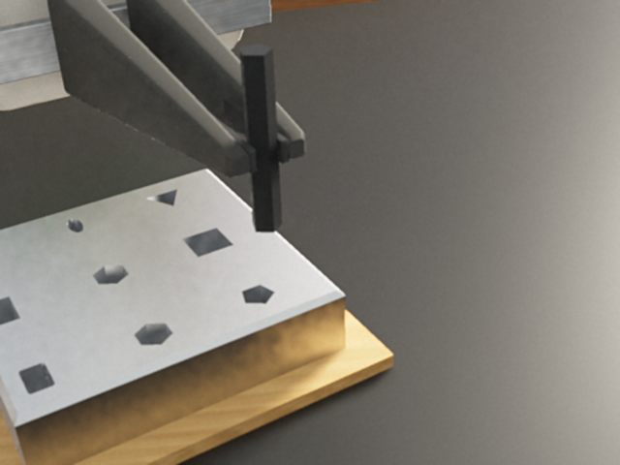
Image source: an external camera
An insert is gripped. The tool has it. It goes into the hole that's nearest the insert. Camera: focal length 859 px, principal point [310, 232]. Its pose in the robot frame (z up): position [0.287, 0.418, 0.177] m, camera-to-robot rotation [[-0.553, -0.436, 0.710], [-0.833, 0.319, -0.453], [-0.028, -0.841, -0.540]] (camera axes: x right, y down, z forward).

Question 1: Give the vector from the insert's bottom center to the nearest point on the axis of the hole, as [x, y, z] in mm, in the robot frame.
[0.6, 4.2, 0.0]

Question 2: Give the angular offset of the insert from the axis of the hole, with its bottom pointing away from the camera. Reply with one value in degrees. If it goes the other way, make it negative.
0

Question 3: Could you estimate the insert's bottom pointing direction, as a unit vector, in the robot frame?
[0.00, 0.00, -1.00]

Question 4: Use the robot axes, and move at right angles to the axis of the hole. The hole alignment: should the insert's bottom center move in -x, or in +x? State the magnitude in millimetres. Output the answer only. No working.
+x, 0.6 mm

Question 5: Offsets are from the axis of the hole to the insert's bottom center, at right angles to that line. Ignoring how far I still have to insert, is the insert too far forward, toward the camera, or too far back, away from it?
It's too far back.
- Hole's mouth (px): [257, 294]
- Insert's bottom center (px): [266, 225]
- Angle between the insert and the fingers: 90 deg
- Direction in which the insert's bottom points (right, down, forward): [0.03, 0.84, 0.54]
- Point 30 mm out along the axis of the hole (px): [250, 206]
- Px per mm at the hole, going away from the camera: 2.0
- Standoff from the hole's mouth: 22.6 mm
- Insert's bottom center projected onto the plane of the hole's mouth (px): [270, 290]
